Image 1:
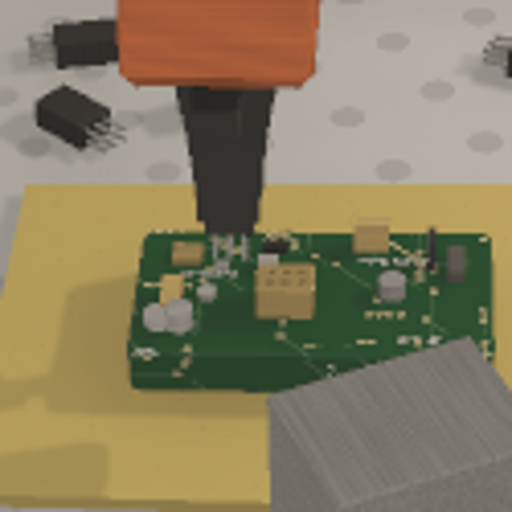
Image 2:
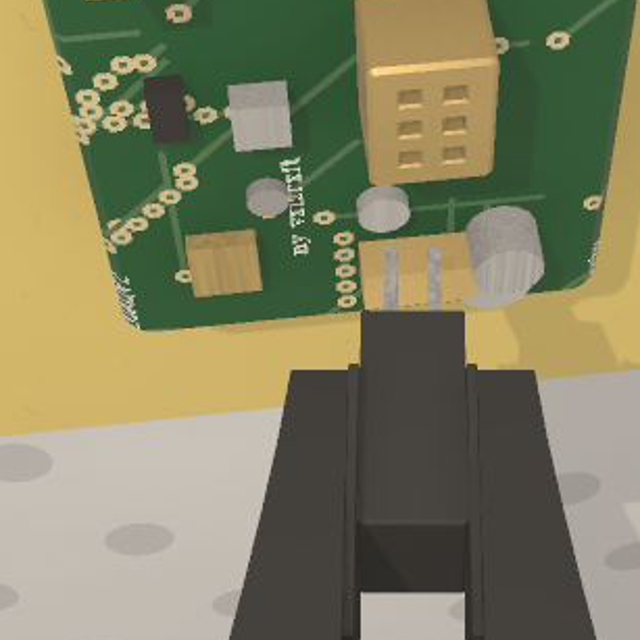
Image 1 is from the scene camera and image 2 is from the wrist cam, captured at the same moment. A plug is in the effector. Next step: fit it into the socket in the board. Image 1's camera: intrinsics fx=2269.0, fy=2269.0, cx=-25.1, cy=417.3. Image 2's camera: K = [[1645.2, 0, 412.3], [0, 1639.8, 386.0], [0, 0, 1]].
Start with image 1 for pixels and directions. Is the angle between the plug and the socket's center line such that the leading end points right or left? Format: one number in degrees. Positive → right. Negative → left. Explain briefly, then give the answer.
Leading end at (230, 255)
10 mm back along its center line: (229, 218)
If it were straight, that would be at (228, 222)
The difference has a component of 1.2 px right
At about 4.32 px/mm, that's 1.2 / 4.32 = 0.3 mm
Its tail end leans asin(0.3 / 10) = 2° that way, so its leading end points left
Answer: -2
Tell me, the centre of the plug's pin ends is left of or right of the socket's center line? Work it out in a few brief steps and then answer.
Leading end at (230, 255), socket at (285, 276)
Gap along the axis ≈ 4.6 mm
Pushed straight in, it lands at (230, 270)
Its miss has a component of 54.2 px left
Scale that way ≈ 4.26 px/mm
Offset = 54.2 / 4.26 = 12.7 mm
Answer: left
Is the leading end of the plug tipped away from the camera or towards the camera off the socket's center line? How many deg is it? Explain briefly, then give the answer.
If it were straight, the plug would be seen about 51° from end-on
It's seen about 58° from end-on
Its tail end leans 58 - 51 = 7° away from the camera, so its leading end points towards the camera
Answer: 7° towards
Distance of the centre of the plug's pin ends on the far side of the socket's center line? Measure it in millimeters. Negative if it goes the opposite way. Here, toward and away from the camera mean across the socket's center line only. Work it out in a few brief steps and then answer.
Image 1: leading end at (230, 255), socket at (285, 276)
Image 2: leading end at (412, 276), socket at (432, 127)
Let g be the gap along the axis, d the offset away from image 1's camera, and s the offset to the right in image 1
s ≈ -12.7 mm
In image 1 it looks 5.4 mm out along the axis: 0.77 g + 0.63 d + 0.01 s = 5.4
In image 2 it looks -3.7 mm across the axis (right is positive): -1.0 d + 0.05 s = -3.7
Solving: g = 4.7 mm, d = 3.1 mm
Answer: 3.1
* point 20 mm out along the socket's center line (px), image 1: (283, 209)
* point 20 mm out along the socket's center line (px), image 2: (469, 338)
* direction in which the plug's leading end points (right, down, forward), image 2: [0.00, -0.83, 0.56]
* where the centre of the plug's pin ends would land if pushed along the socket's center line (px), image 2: (405, 232)
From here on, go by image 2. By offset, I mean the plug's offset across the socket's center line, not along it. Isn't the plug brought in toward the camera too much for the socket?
No
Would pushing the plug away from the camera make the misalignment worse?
Yes
